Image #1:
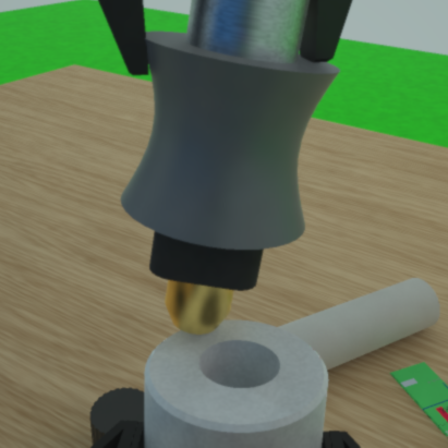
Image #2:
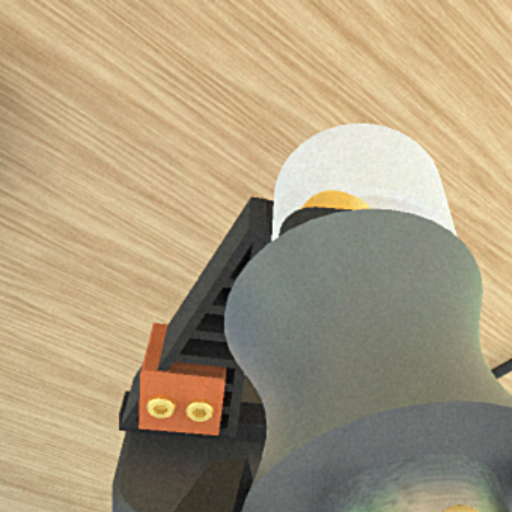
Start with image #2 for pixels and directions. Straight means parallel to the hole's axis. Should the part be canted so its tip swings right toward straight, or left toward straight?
Right
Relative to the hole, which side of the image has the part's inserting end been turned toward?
Left
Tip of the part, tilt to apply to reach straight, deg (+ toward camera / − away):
-2°
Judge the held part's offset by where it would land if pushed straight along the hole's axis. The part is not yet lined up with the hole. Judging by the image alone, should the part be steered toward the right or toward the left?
Toward the right
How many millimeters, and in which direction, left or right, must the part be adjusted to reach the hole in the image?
5.9 mm, right
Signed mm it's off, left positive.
5.9 mm
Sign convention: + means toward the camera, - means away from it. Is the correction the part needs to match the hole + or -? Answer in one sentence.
The correction is -.
